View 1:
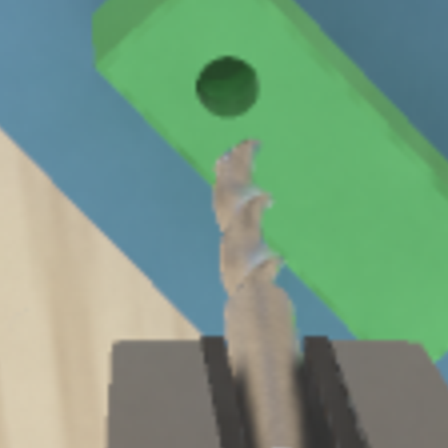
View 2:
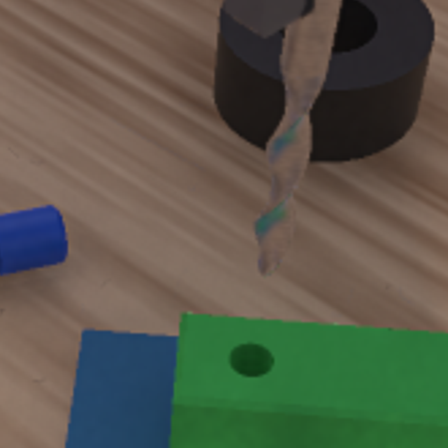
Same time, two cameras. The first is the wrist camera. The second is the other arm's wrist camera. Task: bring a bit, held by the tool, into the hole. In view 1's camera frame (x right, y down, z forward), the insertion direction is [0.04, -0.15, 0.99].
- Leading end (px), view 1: [238, 156]
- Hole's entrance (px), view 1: [227, 87]
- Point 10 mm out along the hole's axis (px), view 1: [235, 113]
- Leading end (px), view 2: [267, 261]
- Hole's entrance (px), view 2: [251, 360]
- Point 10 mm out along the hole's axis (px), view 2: [257, 312]
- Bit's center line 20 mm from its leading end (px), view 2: [287, 151]
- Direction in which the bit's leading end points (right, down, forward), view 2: [-0.01, 0.56, 0.83]
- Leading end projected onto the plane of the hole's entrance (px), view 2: [253, 366]
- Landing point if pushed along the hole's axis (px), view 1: [222, 97]
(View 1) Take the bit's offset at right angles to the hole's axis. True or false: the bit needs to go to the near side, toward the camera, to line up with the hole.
True
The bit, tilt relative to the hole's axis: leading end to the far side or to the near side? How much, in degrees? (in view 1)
3° to the near side
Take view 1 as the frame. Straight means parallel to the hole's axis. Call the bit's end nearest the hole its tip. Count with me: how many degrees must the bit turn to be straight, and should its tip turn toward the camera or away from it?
3 degrees, away from the camera.
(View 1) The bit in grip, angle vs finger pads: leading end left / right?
Right
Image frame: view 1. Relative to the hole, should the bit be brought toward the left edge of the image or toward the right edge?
It should be brought toward the right edge.
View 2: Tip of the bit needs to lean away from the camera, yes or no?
No
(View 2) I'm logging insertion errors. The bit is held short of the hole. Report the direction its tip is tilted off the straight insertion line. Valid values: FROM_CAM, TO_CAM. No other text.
FROM_CAM
